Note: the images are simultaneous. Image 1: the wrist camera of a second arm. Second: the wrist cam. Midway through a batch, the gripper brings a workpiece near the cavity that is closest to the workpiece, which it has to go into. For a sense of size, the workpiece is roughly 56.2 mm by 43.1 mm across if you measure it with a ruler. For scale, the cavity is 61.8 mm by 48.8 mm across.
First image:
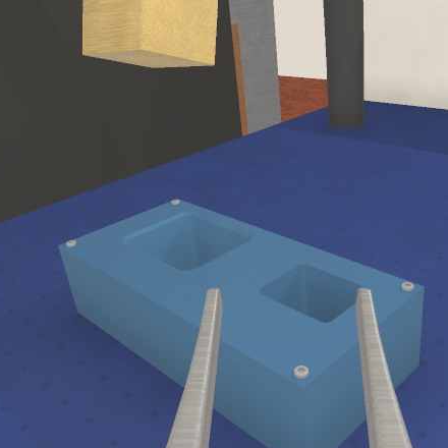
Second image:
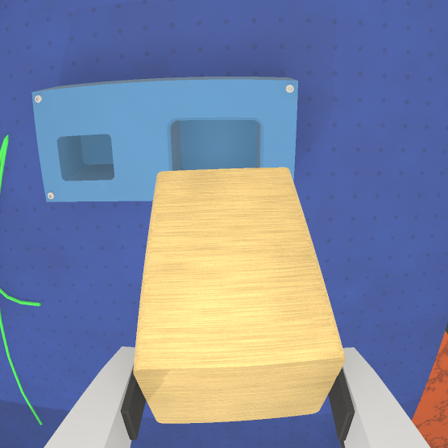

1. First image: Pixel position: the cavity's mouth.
(187, 237)

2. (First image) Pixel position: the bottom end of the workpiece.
(147, 59)

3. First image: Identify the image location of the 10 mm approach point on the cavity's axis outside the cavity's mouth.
(185, 221)

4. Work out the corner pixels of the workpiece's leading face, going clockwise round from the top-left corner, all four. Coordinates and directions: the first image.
(80, 54), (141, 49), (216, 65), (152, 67)

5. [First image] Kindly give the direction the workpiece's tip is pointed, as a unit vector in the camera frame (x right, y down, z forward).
[-0.09, 0.98, 0.19]

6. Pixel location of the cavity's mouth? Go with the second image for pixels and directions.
(215, 155)

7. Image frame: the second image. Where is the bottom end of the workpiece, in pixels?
(224, 208)

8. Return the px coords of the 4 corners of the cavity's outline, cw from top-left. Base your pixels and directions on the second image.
(169, 121), (261, 120), (259, 188), (172, 188)

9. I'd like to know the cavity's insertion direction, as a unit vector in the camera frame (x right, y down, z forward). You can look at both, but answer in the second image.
[0.00, -0.41, 0.91]

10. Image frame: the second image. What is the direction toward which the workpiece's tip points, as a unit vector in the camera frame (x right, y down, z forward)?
[-0.08, -0.66, 0.74]

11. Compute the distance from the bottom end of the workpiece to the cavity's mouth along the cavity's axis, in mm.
98.0

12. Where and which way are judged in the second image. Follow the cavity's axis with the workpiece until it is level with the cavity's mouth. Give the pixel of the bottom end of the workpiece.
(229, 155)

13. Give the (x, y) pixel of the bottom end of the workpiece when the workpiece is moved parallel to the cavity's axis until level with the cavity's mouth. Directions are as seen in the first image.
(177, 233)

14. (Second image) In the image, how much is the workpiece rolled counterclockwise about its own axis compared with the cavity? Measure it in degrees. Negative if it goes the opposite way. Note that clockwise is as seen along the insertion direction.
0

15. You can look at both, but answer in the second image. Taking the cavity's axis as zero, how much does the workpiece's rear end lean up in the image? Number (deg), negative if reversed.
-17

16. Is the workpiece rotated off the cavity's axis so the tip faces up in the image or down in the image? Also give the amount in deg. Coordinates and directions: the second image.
17° up

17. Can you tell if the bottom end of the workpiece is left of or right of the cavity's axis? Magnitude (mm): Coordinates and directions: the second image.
9.6 mm right

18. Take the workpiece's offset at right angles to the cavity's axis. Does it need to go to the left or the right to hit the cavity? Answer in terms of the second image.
left

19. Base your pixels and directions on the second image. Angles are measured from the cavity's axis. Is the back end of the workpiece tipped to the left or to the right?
right
